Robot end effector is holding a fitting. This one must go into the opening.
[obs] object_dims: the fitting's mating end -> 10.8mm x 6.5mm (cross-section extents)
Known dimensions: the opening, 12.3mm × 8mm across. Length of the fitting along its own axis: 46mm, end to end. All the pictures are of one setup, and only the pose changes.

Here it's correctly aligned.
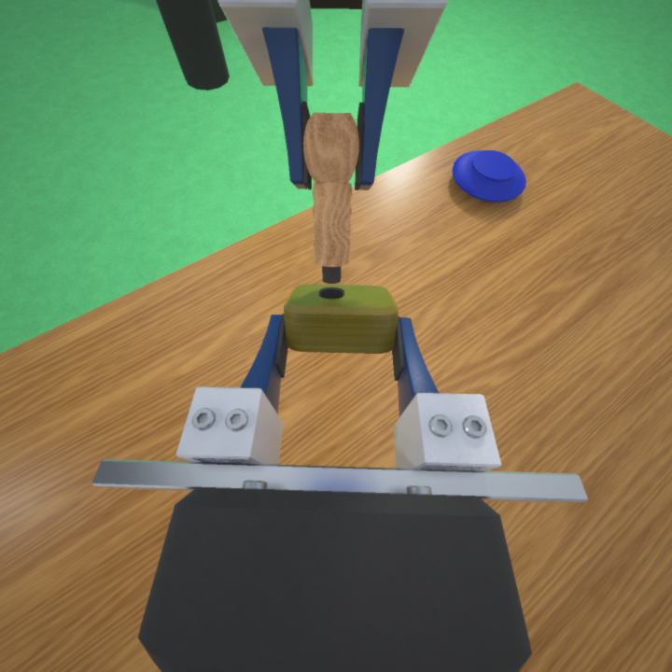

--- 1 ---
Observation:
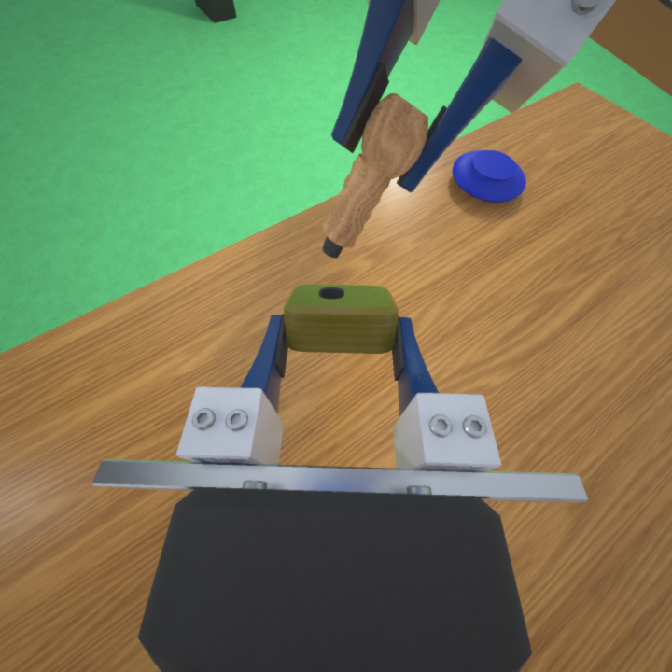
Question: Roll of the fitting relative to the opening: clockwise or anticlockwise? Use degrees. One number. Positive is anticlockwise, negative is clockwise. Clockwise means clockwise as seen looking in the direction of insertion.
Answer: 2

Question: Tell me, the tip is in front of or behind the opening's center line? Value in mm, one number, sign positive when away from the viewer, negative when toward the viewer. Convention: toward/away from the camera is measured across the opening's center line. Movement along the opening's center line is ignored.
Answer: 6.3

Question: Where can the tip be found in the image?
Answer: (330, 250)

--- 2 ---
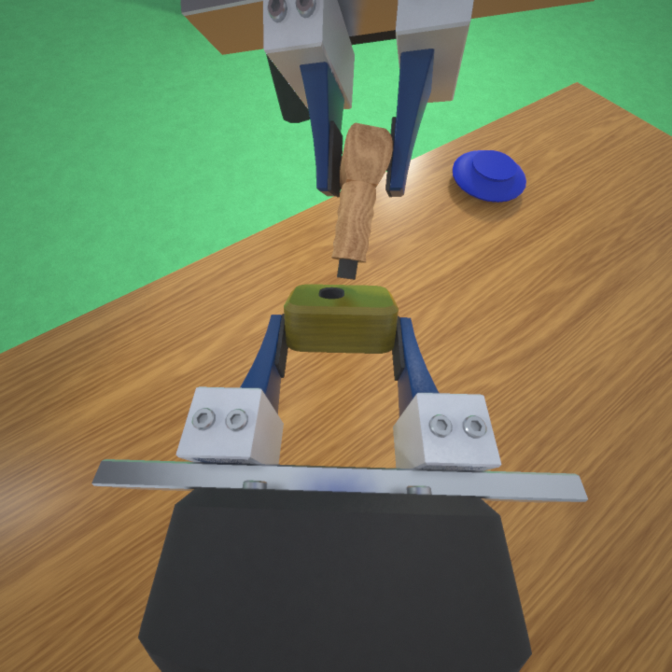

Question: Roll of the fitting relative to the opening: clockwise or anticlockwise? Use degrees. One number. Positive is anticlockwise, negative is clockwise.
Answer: 3

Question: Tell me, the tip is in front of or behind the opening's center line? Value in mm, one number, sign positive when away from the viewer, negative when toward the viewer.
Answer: 1.8

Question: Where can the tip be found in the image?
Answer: (345, 278)

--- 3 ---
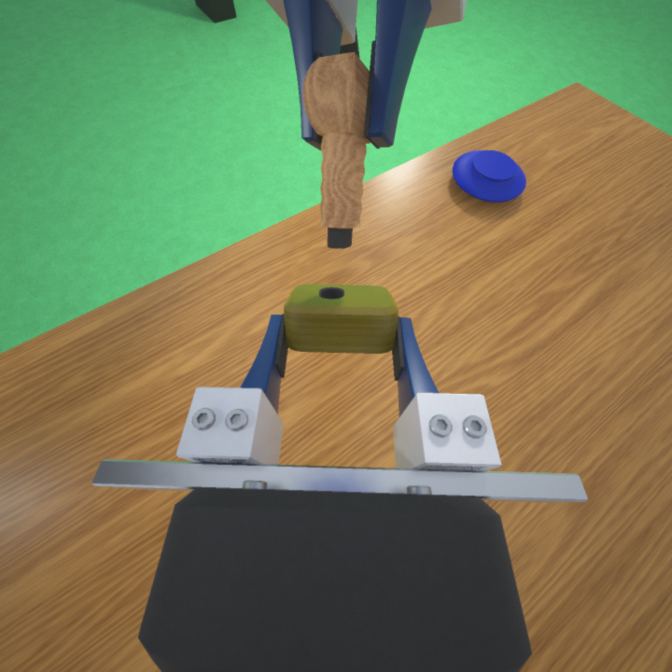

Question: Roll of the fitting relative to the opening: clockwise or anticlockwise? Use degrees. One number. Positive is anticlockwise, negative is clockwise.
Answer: -24

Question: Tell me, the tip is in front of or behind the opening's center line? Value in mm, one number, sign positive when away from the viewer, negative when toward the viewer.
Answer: 0.0

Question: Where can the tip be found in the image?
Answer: (339, 246)

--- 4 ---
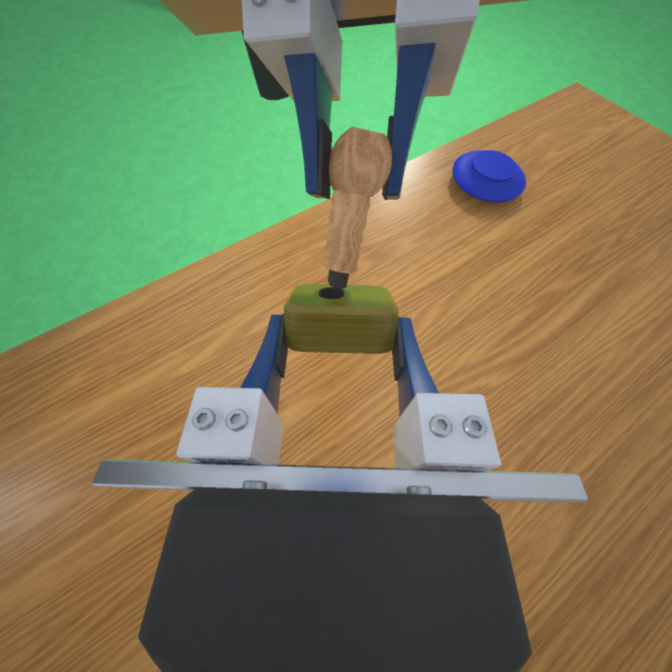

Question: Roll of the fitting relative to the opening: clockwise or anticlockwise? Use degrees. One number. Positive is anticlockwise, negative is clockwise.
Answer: 11

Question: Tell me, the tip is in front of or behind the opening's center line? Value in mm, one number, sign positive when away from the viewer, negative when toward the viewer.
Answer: 2.7

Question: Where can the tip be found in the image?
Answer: (336, 283)

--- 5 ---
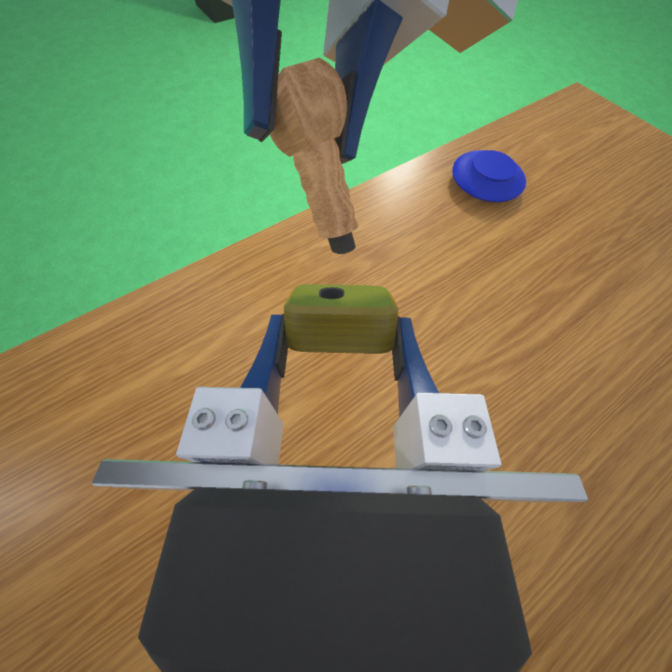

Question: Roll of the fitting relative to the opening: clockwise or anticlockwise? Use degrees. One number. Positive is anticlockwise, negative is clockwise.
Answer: 28

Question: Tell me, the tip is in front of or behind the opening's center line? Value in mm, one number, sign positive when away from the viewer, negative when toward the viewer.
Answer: -0.2

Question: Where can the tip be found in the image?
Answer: (343, 249)

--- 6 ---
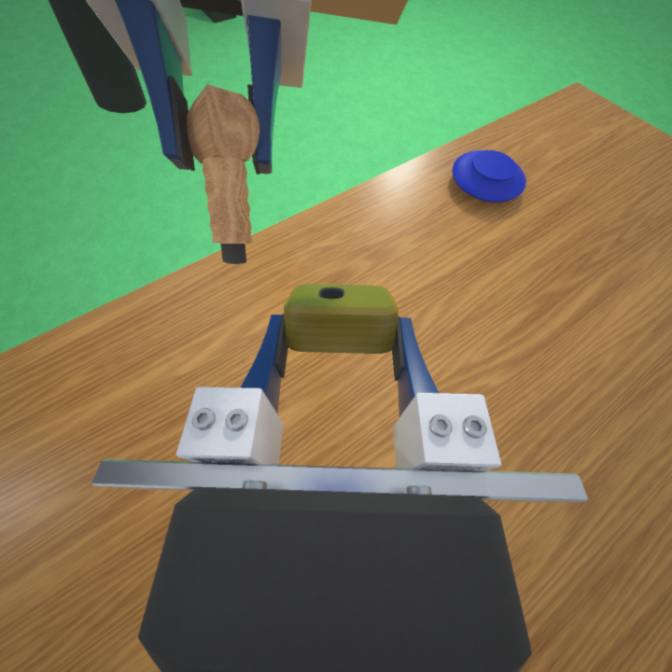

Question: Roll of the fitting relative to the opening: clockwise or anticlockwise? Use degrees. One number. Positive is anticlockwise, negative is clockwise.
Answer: 39

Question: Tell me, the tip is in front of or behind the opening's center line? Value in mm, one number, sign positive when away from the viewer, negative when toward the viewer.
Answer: 6.4

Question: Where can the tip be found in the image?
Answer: (234, 262)

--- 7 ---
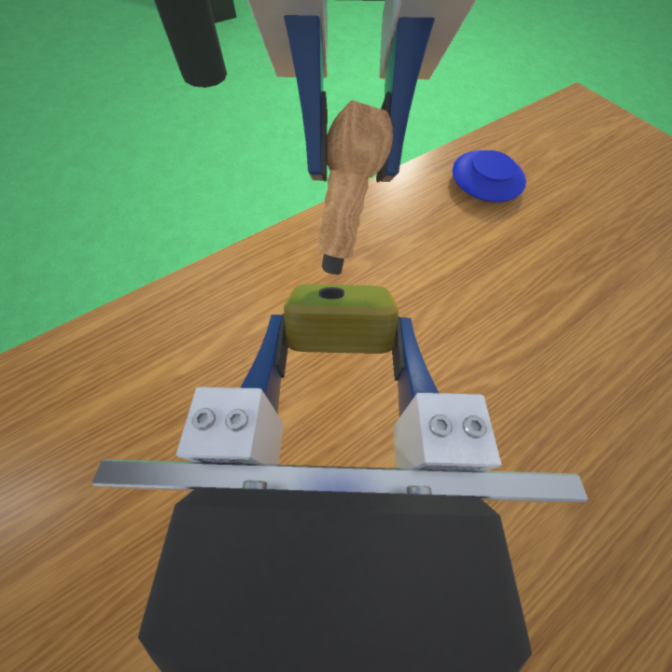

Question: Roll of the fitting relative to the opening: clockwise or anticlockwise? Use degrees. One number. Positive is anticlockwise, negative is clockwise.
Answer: 12

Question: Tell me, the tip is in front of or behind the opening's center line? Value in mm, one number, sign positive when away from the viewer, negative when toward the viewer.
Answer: 1.5

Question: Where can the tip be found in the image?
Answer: (331, 270)
